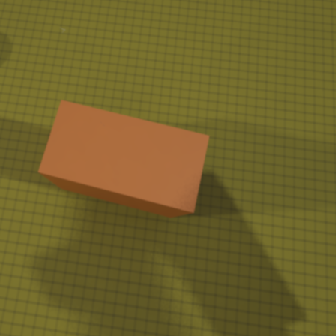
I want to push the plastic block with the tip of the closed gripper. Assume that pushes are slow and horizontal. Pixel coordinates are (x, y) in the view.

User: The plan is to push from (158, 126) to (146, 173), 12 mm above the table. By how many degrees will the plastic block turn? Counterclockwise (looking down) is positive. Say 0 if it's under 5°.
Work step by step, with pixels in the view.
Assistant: In the view, it goes mostly down.
The center of mass is at (123, 166). Projected to the push's height, it's at (122, 173).
The push's line passes right of the center of mass.
Pushing down, right of the center of mass, turns it clockwise.
Answer: -23
